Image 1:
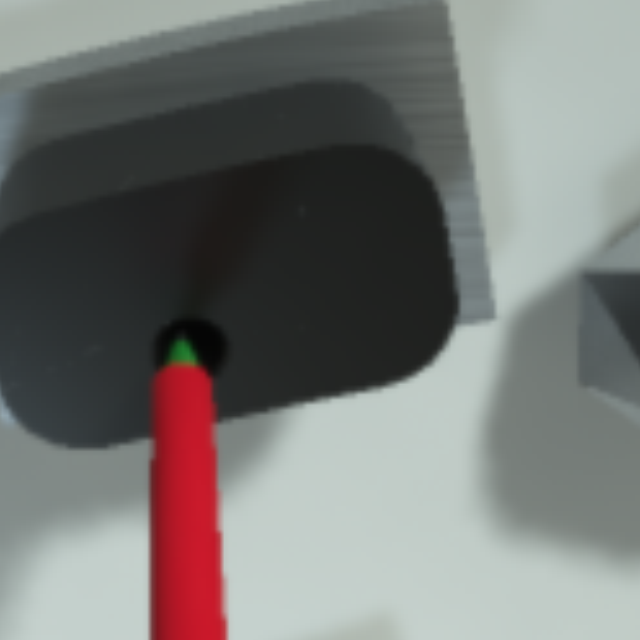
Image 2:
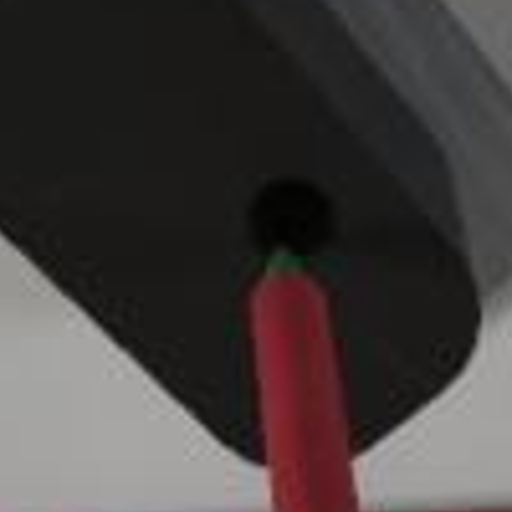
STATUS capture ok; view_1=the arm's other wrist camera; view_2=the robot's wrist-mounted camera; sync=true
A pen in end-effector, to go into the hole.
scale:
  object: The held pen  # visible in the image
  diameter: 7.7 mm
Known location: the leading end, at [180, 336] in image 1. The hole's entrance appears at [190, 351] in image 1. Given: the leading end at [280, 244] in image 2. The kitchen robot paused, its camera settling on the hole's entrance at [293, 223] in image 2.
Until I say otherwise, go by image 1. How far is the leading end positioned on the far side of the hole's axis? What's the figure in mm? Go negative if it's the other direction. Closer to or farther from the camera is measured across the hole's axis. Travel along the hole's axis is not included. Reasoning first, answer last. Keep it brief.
Image 1: leading end at [180, 336], hole at [190, 351]
Image 2: leading end at [280, 244], hole at [293, 223]
Let g be the gap along the axis, d the offset away from image 1's camera, and s the offset to the right in image 1
s ≈ -1.3 mm
In image 1 it looks -2.2 mm out along the axis: 0.42 g + 0.91 d + 0.01 s = -2.2
In image 2 it looks 2.2 mm out along the axis: 0.41 g - 0.41 d - 0.82 s = 2.2
Solving: g = 0.2 mm, d = -2.5 mm
Answer: -2.5

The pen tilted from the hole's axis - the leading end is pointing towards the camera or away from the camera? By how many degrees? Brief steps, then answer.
Leading end at [180, 336]
50 mm back along its center line: [185, 540]
If it were straight, that would be at [185, 526]
The difference has a component of 15.0 px away from the camera
At about 7.74 px/mm, that's 15.0 / 7.74 = 1.9 mm
Its rear end leans asin(1.9 / 50) = 2° that way, so its leading end points towards the camera
Answer: Towards, 2 degrees

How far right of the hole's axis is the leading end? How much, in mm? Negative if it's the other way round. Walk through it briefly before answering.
Leading end at [180, 336], hole at [190, 351]
Gap along the axis ≈ 0.2 mm
Pushed straight in, it lands at [180, 335]
Its miss has a component of 9.8 px left
Scale that way ≈ 7.37 px/mm
Offset = 9.8 / 7.37 = 1.3 mm
Answer: -1.3
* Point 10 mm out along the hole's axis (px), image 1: [191, 383]
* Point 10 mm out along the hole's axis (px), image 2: [296, 263]
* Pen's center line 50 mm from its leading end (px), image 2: [311, 476]
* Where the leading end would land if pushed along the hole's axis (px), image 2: [280, 243]

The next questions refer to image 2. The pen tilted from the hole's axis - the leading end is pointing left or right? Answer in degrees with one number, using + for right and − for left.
-2

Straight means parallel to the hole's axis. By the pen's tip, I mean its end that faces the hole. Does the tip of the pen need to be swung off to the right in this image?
Yes.
